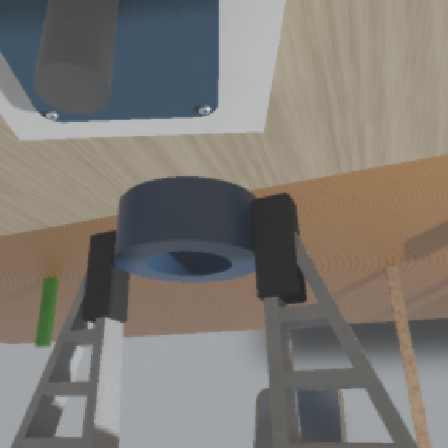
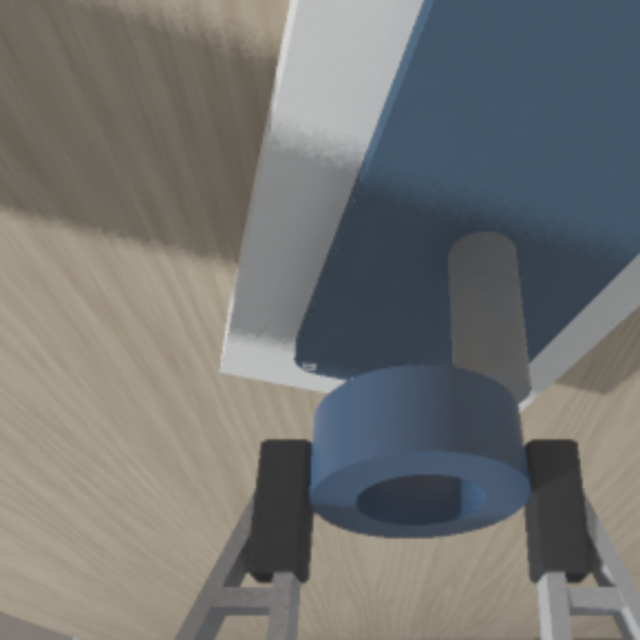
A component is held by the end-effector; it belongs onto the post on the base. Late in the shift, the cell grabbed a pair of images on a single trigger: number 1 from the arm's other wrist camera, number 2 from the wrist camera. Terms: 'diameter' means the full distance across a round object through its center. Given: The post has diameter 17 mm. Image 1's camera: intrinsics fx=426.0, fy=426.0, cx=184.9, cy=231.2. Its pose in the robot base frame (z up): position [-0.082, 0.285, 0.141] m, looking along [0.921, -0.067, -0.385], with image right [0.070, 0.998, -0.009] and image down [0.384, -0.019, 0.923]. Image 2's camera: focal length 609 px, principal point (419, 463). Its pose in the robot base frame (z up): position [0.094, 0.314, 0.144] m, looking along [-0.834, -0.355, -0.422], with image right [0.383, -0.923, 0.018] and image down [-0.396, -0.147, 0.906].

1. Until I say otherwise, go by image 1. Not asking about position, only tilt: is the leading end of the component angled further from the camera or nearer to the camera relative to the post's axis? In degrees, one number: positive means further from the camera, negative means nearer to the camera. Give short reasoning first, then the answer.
Leading end at (189, 208)
10 mm back along its center line: (188, 247)
If it were straight, that would be at (189, 247)
The difference has a component of 0.6 px further from the camera
At about 1.61 px/mm, that's 0.6 / 1.61 = 0.4 mm
Its back end leans asin(0.4 / 10) = 2° that way, so its leading end points nearer to the camera
Answer: -2
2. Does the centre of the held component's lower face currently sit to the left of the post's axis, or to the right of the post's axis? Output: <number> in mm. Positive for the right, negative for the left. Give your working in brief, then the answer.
Leading end at (189, 208), post at (72, 90)
Gap along the axis ≈ 22.1 mm
Pushed straight on, it lands at (189, 133)
Its miss has a component of 119.5 px to the right
Scale that way ≈ 4.08 px/mm
Offset = 119.5 / 4.08 = 29.3 mm
Answer: 29.3
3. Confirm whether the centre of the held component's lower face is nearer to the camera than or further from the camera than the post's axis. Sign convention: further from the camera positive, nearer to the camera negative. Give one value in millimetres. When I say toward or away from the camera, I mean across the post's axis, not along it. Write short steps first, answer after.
Image 1: leading end at (189, 208), post at (72, 90)
Image 2: leading end at (416, 423), post at (492, 392)
Let g be the gap along the axis, d the offset away from image 1's camera, and s the offset to the right in image 1
s ≈ 29.3 mm
In image 1 it looks 21.2 mm out along the axis: 0.77 g + 0.62 d - 0.11 s = 21.2
In image 2 it looks 4.0 mm out along the axis: 0.86 g - 0.37 d - 0.36 s = 4.0
Solving: g = 22.1 mm, d = 12.0 mm
Answer: 12.0
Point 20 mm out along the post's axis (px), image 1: (61, 165)
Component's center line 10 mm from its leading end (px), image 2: (419, 477)
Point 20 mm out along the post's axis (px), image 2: (499, 474)
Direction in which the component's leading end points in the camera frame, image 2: [-0.05, -0.89, 0.44]
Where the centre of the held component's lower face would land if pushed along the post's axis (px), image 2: (414, 317)
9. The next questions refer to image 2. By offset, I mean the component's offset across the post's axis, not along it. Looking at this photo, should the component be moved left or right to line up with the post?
It should be moved right.
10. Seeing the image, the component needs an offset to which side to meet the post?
The right
